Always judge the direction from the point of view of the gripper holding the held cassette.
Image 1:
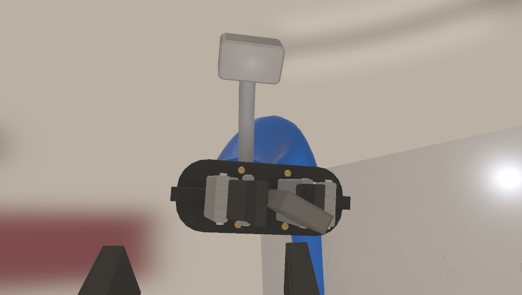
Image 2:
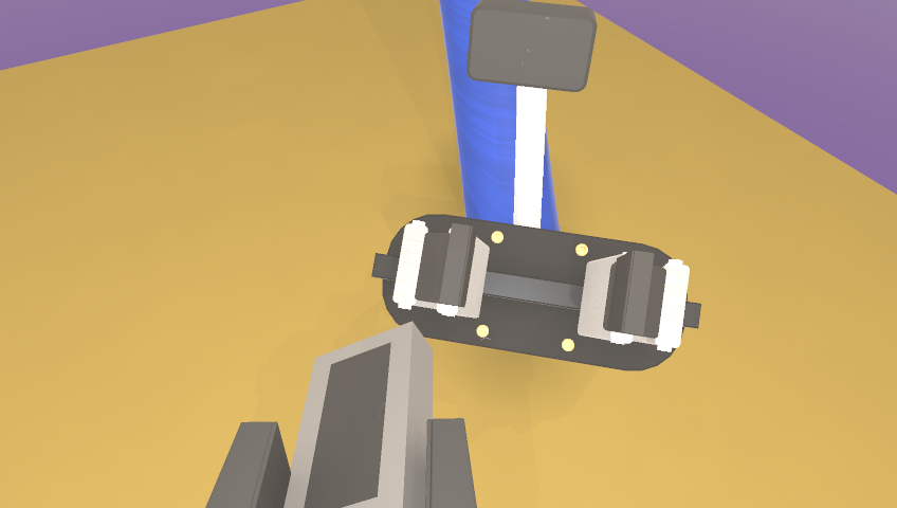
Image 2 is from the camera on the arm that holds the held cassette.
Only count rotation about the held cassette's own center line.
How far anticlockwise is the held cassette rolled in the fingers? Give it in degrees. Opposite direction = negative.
25
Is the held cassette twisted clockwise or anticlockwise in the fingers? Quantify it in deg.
25 degrees anticlockwise
